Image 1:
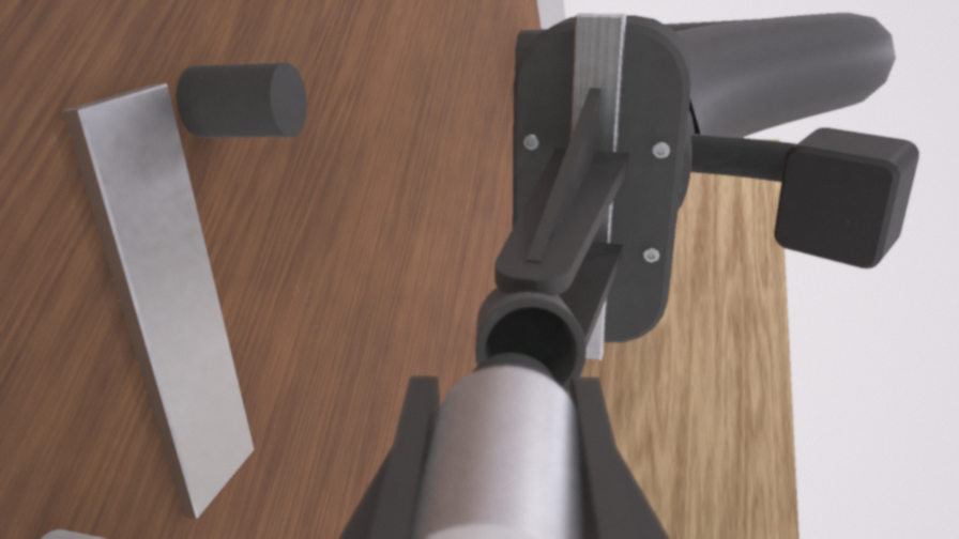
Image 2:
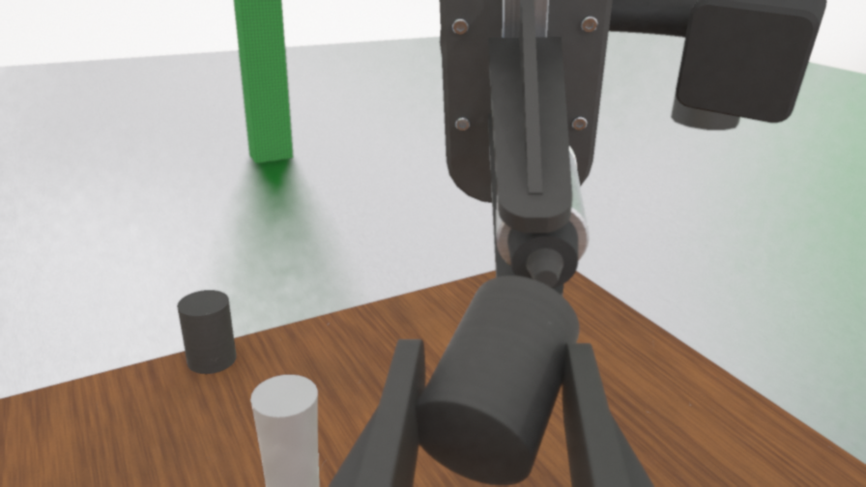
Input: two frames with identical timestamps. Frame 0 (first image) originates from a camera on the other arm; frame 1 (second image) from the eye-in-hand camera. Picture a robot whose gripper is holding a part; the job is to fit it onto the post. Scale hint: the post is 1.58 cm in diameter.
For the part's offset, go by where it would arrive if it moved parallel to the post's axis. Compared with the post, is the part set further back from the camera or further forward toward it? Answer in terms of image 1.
Further back
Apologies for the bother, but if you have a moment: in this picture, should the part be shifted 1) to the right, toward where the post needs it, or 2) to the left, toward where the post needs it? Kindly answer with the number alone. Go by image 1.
2
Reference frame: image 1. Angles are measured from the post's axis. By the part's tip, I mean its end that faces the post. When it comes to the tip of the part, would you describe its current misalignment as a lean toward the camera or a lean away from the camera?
Toward
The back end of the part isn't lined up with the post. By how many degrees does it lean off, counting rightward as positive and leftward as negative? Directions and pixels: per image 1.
-4°
